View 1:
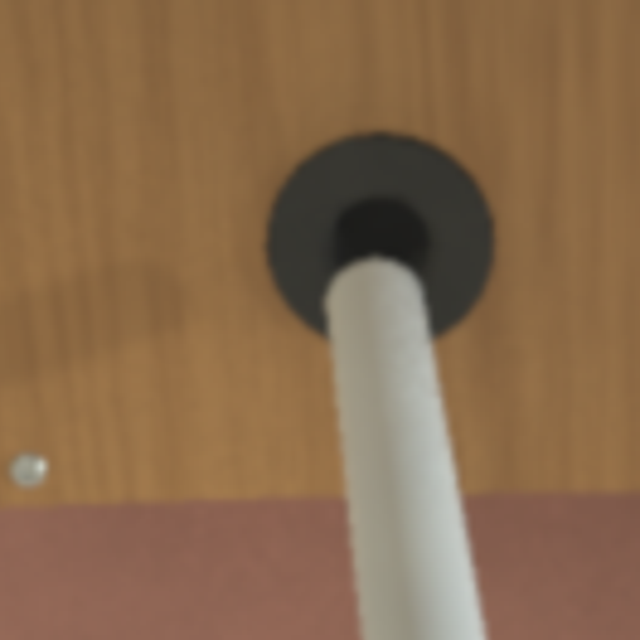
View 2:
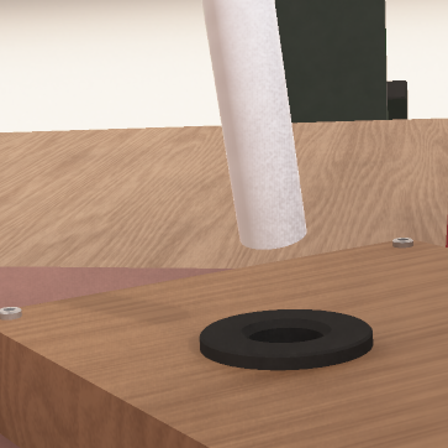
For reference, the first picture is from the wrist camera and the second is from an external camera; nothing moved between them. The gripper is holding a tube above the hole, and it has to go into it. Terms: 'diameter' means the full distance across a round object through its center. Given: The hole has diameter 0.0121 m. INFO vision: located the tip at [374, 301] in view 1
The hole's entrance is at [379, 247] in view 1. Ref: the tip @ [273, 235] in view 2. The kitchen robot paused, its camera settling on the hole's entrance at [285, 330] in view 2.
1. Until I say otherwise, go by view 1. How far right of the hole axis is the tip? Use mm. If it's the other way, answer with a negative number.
0.7
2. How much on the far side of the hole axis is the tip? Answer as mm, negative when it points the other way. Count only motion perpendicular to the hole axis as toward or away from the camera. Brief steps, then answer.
View 1: tip at [374, 301], hole at [379, 247]
View 2: tip at [273, 235], hole at [285, 330]
Let g be the gap along the axis, d the offset away from view 1's camera, and s the offset to the right in view 1
s ≈ 0.7 mm
In view 1 it looks 6.2 mm out along the axis: 0.29 g + 0.96 d = 6.2
In view 2 it looks 14.9 mm out along the axis: 0.96 g - 0.09 d - 0.25 s = 14.9
Solving: g = 15.9 mm, d = 1.7 mm
So: 1.7
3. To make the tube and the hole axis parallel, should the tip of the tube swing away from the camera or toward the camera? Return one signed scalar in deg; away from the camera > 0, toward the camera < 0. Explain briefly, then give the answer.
Tip at [374, 301]
50 mm back along its center line: [412, 566]
If it were straight, that would be at [341, 475]
The difference has a component of 82.7 px away from the camera
At about 10.02 px/mm, that's 82.7 / 10.02 = 8.3 mm
Its back end leans asin(8.3 / 50) = 10° that way, so its tip points toward the camera
So: 10
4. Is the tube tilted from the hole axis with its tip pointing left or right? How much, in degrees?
left, 9°
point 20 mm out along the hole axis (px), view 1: [369, 297]
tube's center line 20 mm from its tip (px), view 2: [255, 114]
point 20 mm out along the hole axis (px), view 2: [280, 207]
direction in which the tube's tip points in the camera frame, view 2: [0.17, 0.91, 0.38]
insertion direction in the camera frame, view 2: [0.05, 0.98, 0.19]
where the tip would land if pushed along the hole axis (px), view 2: [277, 332]
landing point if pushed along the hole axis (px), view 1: [382, 261]
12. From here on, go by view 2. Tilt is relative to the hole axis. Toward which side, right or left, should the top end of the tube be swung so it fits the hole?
right
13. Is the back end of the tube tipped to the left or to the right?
left
